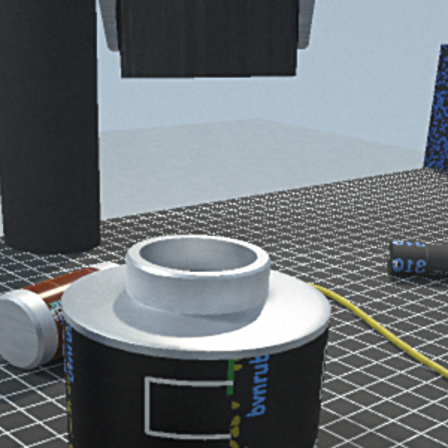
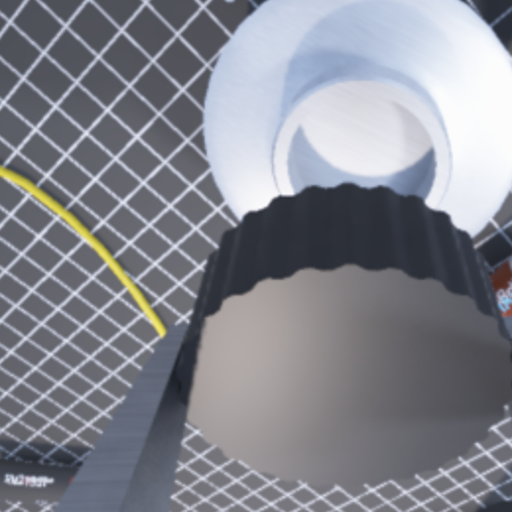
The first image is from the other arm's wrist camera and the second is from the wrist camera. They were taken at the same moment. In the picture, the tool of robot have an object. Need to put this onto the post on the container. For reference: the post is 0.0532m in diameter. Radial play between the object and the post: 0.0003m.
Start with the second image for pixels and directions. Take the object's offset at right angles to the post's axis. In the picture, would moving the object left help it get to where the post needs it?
No

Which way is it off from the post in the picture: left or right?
Left

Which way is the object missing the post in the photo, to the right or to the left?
It's missing it to the left.

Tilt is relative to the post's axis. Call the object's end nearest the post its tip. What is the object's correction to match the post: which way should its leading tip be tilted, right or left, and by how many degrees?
Right, 4 degrees

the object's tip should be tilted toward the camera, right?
no

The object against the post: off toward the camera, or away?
away
